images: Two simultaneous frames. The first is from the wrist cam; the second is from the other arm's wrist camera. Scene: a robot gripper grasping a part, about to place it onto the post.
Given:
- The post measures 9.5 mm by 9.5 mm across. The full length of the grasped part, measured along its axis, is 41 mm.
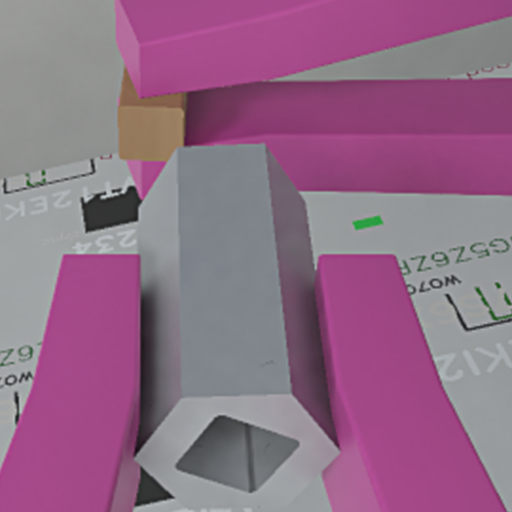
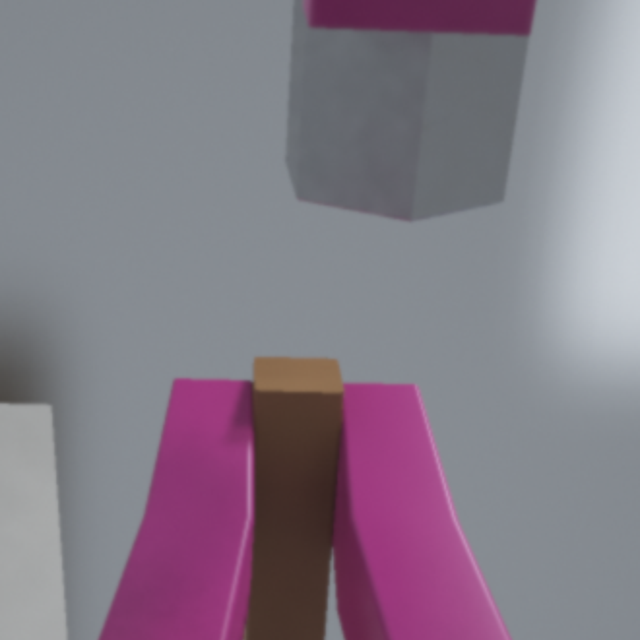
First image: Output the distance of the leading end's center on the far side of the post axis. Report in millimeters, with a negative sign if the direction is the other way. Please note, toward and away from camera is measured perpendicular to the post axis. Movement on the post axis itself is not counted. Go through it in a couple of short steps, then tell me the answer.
The first image: leading end at (221, 203), post at (150, 134)
The second image: leading end at (390, 183), post at (297, 374)
Let g be the gap along the axis, d the offset away from the first image's camera, and s the offset to the right in the first image
s ≈ 10.4 mm
In the first image it looks 7.4 mm out along the axis: 0.58 g + 0.81 d - 0.04 s = 7.4
In the second image it looks 17.8 mm out along the axis: 0.92 g - 0.01 d - 0.39 s = 17.8
Solving: g = 23.7 mm, d = -7.3 mm
=> -7.3
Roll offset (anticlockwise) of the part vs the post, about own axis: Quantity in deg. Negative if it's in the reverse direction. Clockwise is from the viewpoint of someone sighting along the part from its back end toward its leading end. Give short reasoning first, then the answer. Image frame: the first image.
Across its leading end, its midline runs from (157, 176) to (283, 229)
Matched to the post, that would run from (149, 203) to (293, 203)
So it's rolled about 27° clockwise
=> -27
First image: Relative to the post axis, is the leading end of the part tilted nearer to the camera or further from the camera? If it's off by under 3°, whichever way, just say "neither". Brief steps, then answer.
If it were straight, the part would be seen about 39° from end-on
It's seen about 39° from end-on
Its back end leans 39 - 39 = 0°
=> neither
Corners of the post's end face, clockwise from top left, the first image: (117, 105), (183, 108), (182, 162), (119, 159)
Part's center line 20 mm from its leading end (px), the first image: (228, 313)
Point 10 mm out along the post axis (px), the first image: (145, 176)
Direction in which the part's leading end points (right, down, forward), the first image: [-0.01, -0.73, 0.68]
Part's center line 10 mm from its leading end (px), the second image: (401, 70)
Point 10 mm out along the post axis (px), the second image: (302, 286)
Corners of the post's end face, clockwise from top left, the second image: (253, 356), (337, 358), (344, 392), (254, 390)
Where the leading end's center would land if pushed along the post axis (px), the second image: (369, 417)
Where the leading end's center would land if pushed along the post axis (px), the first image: (226, 97)
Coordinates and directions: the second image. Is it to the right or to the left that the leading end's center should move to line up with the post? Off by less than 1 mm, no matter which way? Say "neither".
Left
